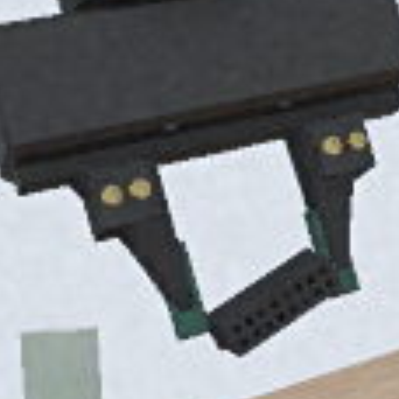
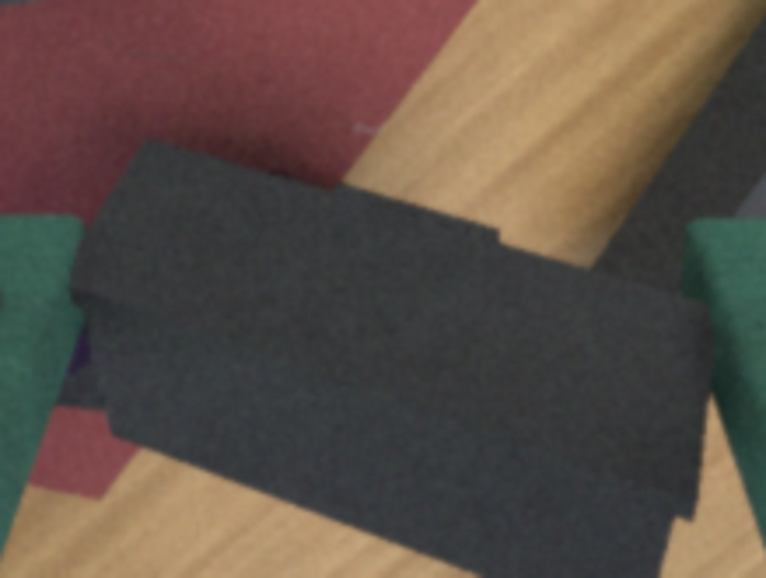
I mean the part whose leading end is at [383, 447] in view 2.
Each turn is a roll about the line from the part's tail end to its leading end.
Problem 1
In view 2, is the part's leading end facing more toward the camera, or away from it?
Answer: away
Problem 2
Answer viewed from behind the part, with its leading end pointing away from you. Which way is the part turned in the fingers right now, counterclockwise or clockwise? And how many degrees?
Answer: 18.9° clockwise
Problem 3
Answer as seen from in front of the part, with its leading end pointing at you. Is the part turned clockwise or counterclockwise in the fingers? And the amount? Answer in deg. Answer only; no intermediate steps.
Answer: 18.9° counterclockwise
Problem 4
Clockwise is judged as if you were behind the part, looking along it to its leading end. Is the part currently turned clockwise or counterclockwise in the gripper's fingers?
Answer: clockwise
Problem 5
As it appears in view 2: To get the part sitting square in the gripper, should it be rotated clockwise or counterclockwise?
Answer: counterclockwise
